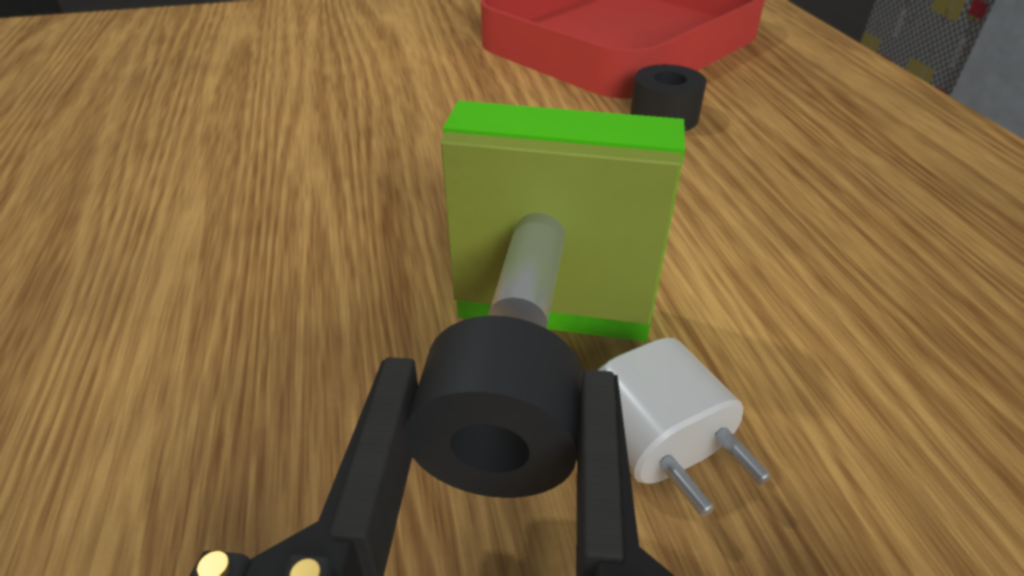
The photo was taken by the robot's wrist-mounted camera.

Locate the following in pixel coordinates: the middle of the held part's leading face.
(504, 371)
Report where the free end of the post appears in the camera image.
(517, 320)
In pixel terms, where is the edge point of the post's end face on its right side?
(546, 327)
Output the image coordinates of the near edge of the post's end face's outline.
(523, 298)
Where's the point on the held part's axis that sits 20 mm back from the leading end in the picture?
(491, 442)
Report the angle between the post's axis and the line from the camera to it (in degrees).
45°
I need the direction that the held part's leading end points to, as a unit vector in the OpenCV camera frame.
[0.13, -0.65, 0.75]
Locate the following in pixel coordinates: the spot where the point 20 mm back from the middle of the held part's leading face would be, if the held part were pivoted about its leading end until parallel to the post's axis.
(486, 442)
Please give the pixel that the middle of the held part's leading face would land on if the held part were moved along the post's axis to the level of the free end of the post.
(517, 318)
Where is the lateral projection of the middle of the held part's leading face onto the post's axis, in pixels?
(504, 373)
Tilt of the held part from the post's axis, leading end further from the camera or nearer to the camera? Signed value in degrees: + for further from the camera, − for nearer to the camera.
+1
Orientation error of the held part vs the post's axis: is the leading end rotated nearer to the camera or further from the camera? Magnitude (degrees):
Further, 1°
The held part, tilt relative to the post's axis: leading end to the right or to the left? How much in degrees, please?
Left, 3°
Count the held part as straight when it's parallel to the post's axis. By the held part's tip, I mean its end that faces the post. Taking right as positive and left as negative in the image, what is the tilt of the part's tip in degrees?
-3°
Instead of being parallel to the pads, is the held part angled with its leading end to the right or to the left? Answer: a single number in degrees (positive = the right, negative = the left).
+3
